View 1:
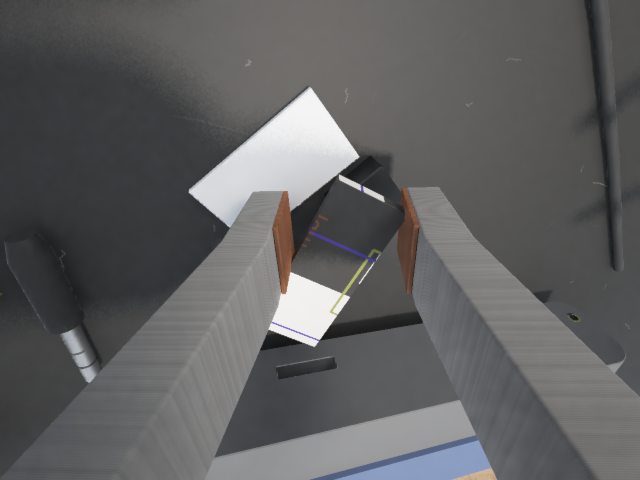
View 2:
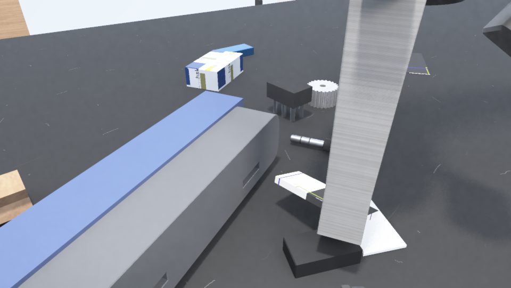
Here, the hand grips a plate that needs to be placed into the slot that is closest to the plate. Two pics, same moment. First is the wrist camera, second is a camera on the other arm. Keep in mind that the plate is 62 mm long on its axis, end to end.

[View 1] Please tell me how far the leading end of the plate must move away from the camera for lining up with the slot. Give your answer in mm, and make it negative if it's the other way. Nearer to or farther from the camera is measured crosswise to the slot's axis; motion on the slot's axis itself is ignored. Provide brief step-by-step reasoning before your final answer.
View 1: leading end at (286, 331), slot at (307, 367)
View 2: leading end at (286, 176), slot at (251, 174)
Let g be the gap along the axis, d the offset away from view 1's camera, and s the offset to the right in view 1
s ≈ -8.3 mm
In view 1 it looks 11.8 mm out along the axis: 0.61 g + 0.79 d + 0.04 s = 11.8
In view 2 it looks 23.1 mm out along the axis: 0.93 g + 0.16 d - 0.33 s = 23.1
Solving: g = 22.2 mm, d = -1.8 mm
Final answer: 1.8

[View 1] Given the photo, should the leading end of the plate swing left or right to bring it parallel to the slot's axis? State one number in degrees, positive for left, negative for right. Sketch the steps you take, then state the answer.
Leading end at (286, 331)
50 mm back along its center line: (354, 225)
If it were straight, that would be at (288, 211)
The difference has a component of 66.7 px right
At about 3.39 px/mm, that's 66.7 / 3.39 = 19.7 mm
Its tail end leans asin(19.7 / 50) = 23° that way, so its leading end points left
Final answer: -23

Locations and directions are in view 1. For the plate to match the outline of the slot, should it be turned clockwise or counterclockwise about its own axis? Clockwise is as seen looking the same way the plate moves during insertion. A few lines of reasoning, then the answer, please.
Across its leading end, its midline runs from (257, 320) to (314, 342)
Matched to the slot, that would run from (257, 328) to (313, 334)
So it's rolled about 18° clockwise
Final answer: Counterclockwise
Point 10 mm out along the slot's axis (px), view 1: (308, 350)
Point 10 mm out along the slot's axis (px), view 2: (264, 178)
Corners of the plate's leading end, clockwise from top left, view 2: (275, 175), (298, 171), (297, 177), (274, 182)
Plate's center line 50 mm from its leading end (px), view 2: (349, 209)
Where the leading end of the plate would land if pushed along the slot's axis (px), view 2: (256, 168)
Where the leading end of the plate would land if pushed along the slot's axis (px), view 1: (286, 370)

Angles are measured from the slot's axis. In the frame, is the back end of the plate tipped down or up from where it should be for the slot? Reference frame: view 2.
down
